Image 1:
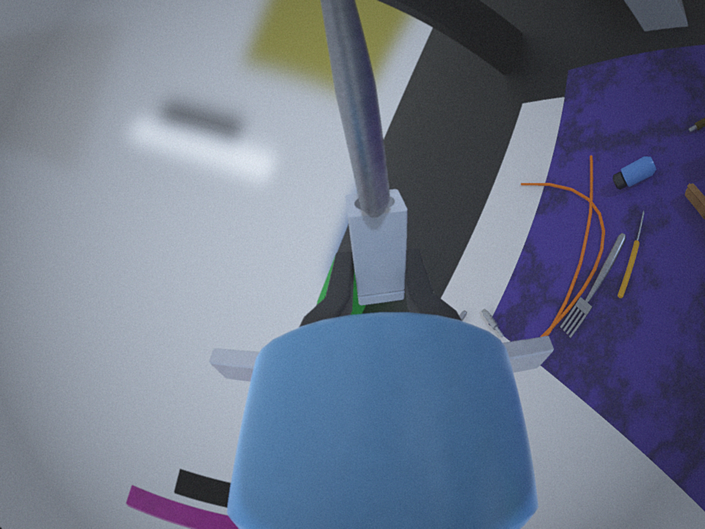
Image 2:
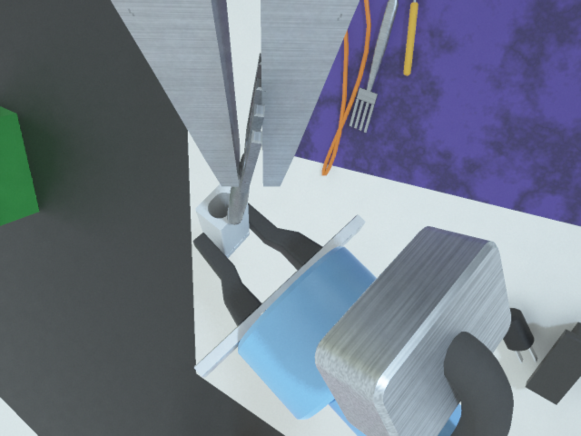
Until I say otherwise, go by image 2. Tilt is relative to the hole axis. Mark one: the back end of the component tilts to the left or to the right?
right
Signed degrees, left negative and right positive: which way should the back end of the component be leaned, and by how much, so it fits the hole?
-3°
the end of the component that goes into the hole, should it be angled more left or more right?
right
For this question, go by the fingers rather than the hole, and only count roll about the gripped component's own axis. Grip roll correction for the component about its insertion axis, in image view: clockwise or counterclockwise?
counterclockwise
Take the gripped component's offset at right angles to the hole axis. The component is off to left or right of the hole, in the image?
Right
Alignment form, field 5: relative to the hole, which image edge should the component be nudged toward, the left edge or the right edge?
Left edge
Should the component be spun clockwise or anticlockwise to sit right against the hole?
clockwise
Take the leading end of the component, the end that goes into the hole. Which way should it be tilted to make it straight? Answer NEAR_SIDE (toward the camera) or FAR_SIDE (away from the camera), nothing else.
NEAR_SIDE
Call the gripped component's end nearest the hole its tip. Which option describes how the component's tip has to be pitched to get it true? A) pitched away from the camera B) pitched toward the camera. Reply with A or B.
B
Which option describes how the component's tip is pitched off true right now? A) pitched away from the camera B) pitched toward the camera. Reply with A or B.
A
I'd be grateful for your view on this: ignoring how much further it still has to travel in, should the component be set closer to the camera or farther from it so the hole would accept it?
farther
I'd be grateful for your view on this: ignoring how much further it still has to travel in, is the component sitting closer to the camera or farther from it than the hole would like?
closer
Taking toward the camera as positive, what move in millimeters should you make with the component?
-6.5 mm
